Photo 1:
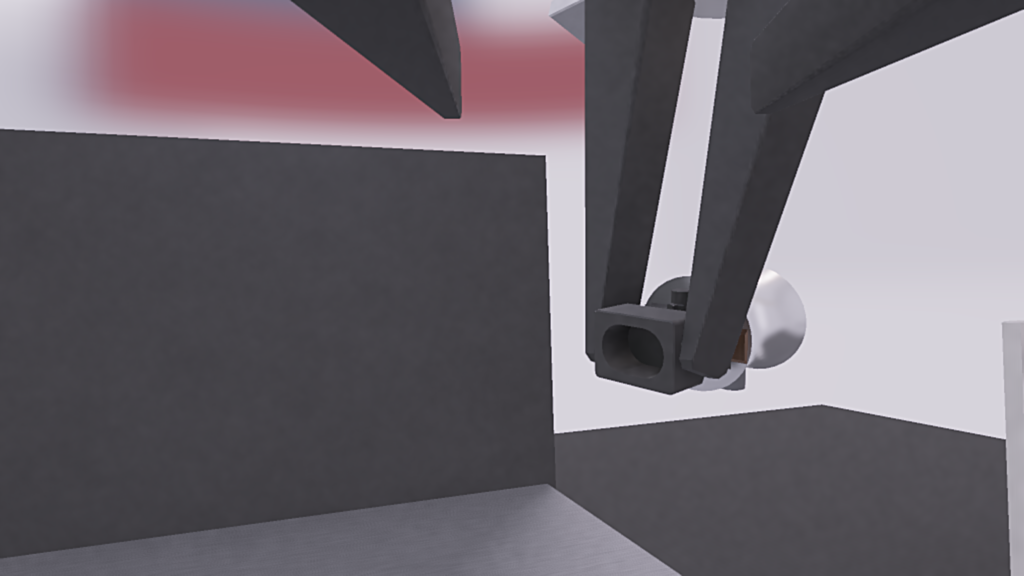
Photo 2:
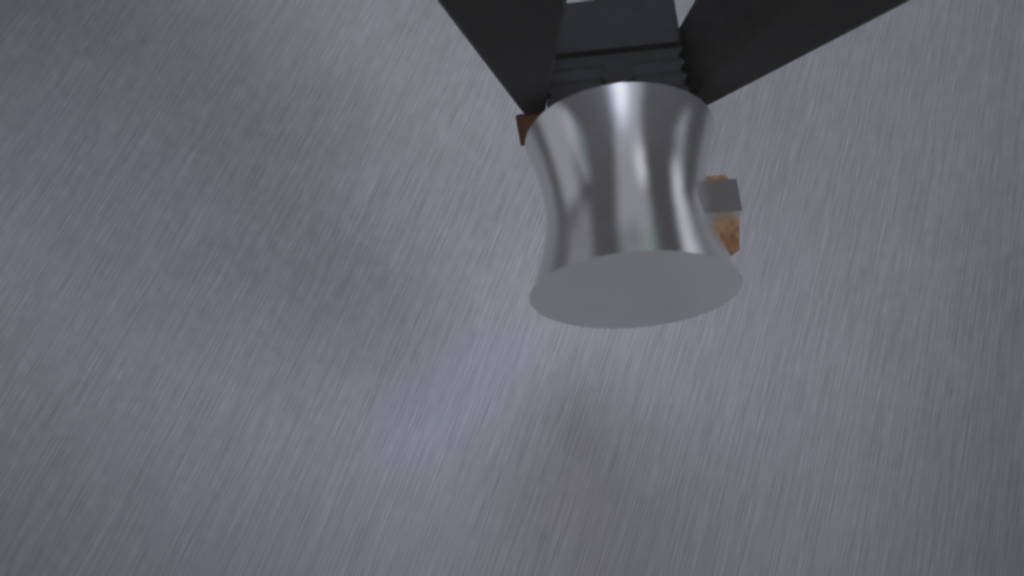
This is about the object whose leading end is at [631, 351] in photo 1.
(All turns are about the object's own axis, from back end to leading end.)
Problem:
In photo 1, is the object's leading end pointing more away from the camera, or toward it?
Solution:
toward
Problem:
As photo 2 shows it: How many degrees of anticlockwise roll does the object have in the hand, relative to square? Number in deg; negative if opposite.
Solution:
7
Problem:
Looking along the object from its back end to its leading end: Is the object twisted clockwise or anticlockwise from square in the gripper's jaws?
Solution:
anticlockwise
